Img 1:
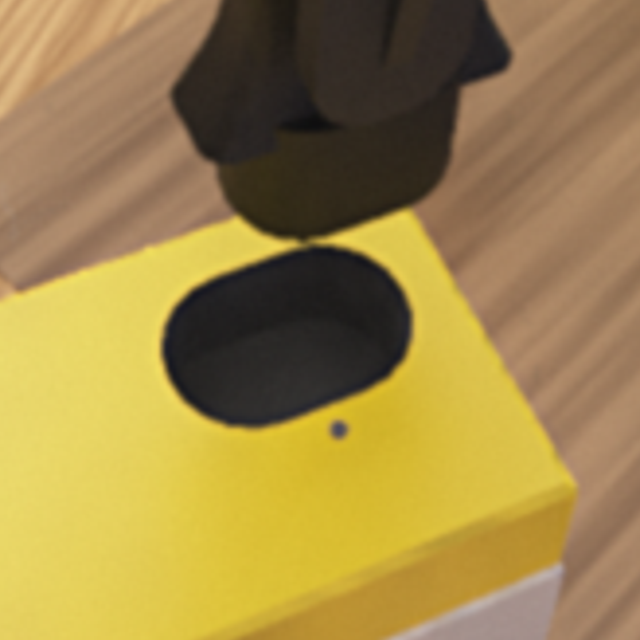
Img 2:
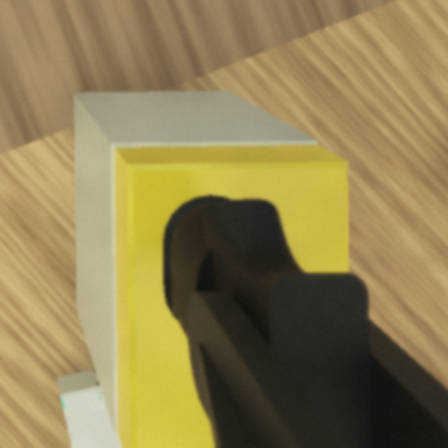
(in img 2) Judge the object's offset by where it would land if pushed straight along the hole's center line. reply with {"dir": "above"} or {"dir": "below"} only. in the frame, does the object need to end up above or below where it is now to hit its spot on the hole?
{"dir": "below"}
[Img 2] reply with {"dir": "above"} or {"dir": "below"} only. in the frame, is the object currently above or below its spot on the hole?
{"dir": "above"}
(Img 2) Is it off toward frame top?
Yes
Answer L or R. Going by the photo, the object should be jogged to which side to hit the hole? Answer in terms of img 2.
R
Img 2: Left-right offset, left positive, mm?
4.8 mm
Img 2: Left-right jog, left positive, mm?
-4.8 mm
